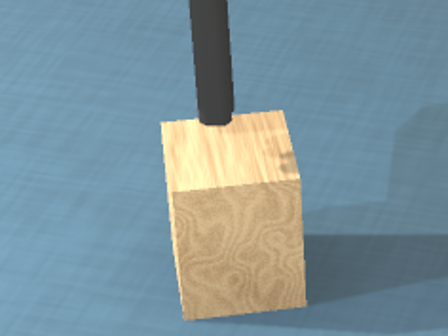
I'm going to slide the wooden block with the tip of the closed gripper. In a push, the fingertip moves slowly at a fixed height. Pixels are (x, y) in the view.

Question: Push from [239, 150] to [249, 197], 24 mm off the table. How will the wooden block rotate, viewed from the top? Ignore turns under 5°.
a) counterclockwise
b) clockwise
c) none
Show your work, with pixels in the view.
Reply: In the view, it goes mostly down.
The center of mass is at [233, 214]. Projected to the push's height, it's at [234, 224].
The push's line passes right of the center of mass.
Pushing down, right of the center of mass, turns it clockwise.
Answer: b
